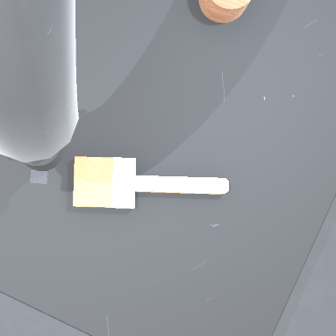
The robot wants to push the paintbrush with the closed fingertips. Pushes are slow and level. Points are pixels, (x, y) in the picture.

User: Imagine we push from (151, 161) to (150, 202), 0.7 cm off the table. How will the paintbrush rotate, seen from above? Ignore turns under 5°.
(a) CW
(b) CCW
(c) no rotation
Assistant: a
